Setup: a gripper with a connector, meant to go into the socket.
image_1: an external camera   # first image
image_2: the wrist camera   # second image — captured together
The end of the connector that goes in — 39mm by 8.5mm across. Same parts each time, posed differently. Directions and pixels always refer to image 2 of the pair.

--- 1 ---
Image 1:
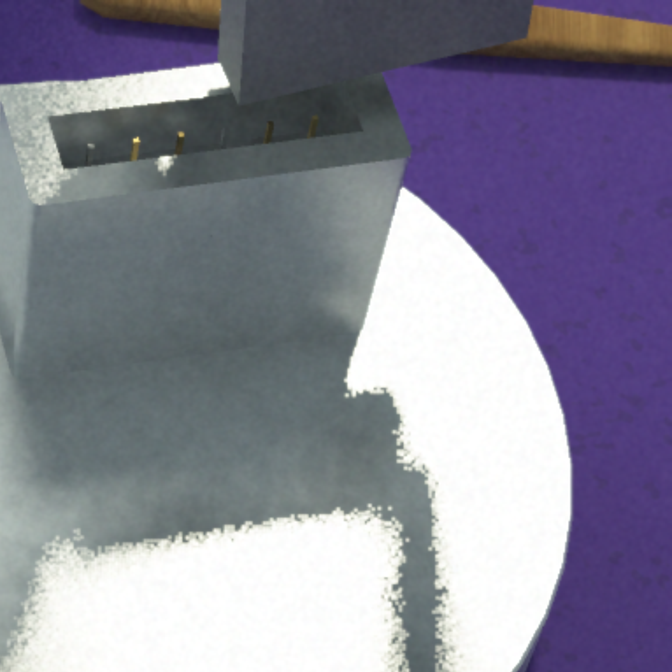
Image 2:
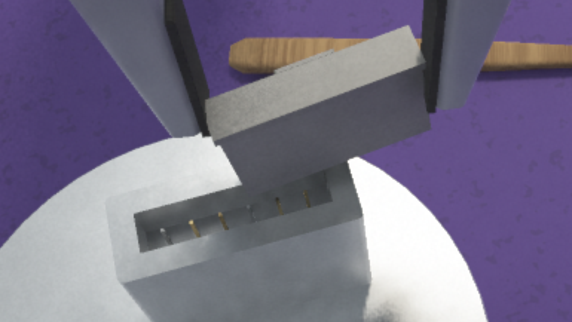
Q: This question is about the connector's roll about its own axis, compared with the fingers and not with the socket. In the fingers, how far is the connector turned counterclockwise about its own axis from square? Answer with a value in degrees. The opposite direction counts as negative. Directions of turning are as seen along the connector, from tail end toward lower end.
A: 13
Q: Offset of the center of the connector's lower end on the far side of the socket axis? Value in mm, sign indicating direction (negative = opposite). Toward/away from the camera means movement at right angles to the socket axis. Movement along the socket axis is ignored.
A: 5
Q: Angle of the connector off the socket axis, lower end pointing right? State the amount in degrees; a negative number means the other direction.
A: 5
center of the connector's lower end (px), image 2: (334, 147)
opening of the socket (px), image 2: (232, 207)

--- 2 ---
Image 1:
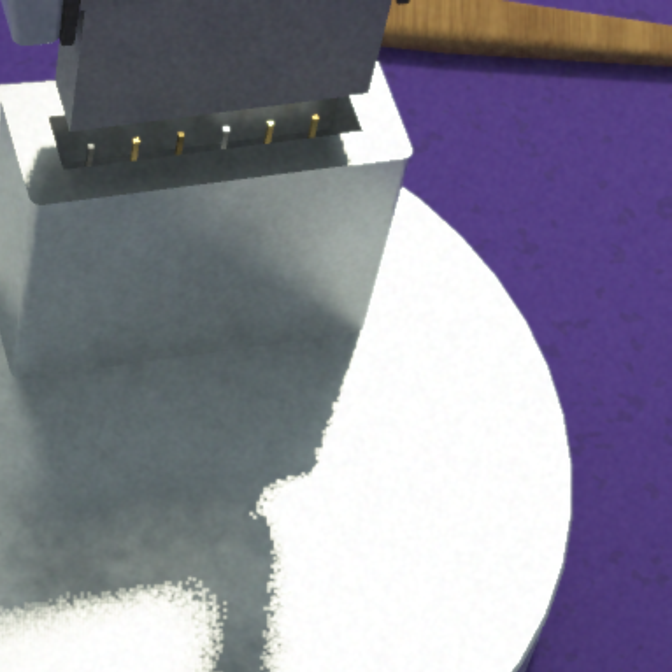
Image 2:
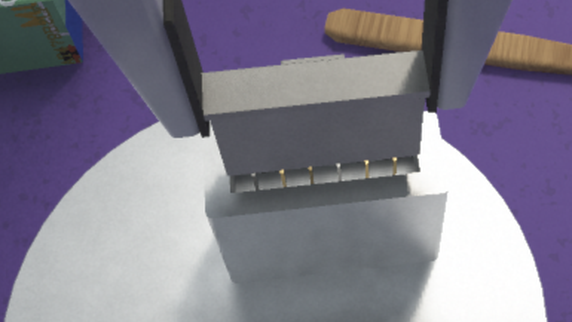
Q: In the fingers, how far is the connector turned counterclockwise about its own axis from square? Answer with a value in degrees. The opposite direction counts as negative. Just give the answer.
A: 0
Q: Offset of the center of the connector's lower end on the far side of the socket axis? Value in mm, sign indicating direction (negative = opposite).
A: 0
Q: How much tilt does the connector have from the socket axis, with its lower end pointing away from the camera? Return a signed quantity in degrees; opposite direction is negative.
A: 0
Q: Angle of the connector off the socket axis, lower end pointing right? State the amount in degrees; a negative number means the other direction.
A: 0
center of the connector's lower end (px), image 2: (322, 148)
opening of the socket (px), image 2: (324, 163)

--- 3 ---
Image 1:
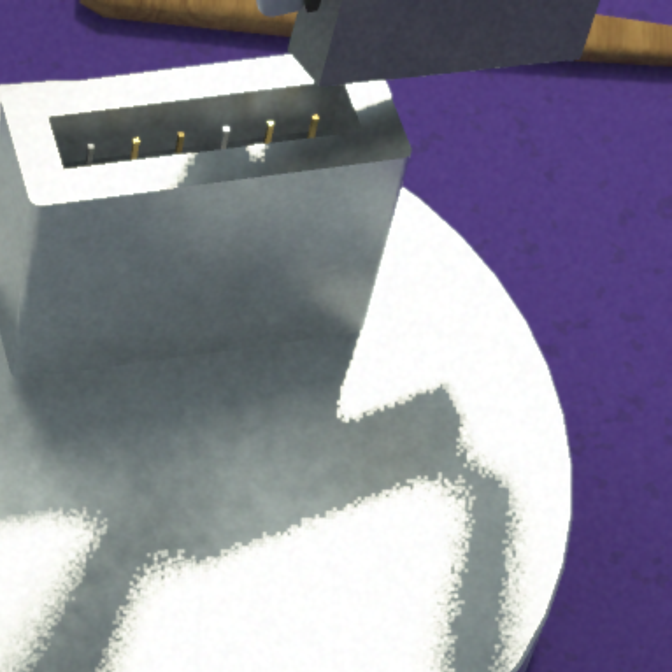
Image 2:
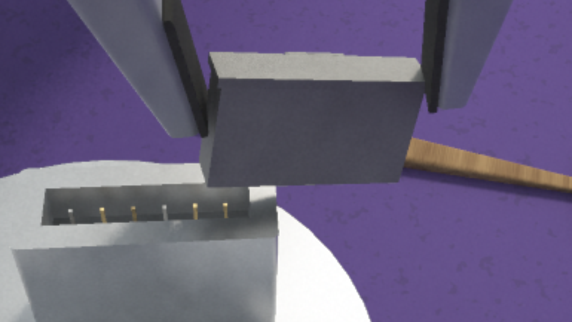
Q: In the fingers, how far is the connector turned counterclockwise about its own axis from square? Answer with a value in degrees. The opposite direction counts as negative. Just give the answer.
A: 13
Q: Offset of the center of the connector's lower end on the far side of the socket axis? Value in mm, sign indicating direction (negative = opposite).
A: 1
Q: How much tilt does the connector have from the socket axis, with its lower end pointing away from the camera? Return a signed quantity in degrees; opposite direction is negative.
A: -14
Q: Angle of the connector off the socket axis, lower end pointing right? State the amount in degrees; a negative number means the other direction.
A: -9
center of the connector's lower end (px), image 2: (300, 173)
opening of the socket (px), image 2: (148, 202)

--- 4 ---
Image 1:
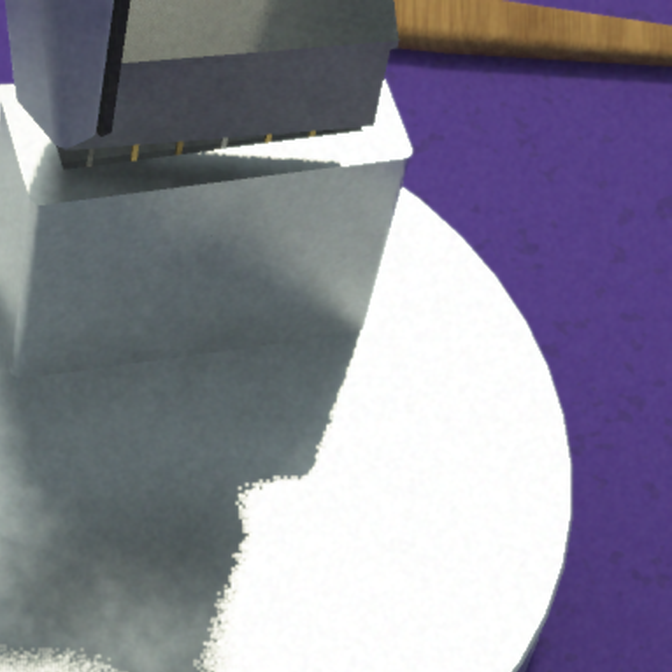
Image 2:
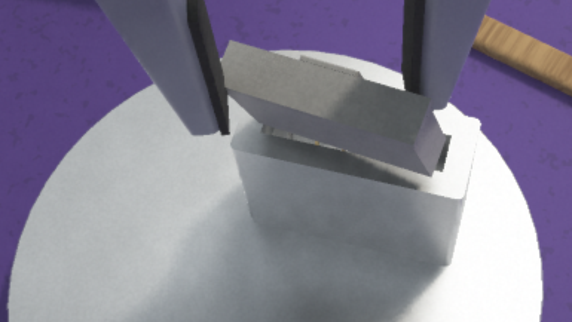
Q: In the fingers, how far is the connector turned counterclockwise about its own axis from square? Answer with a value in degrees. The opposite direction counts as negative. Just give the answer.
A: -28
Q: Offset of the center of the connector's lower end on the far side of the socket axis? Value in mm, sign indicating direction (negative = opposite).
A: -3
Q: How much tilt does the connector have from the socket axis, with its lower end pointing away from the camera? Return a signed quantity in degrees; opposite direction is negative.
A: 12
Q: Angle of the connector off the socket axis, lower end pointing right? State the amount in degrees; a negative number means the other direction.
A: 13
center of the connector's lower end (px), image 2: (350, 130)
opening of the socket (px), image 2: (355, 133)
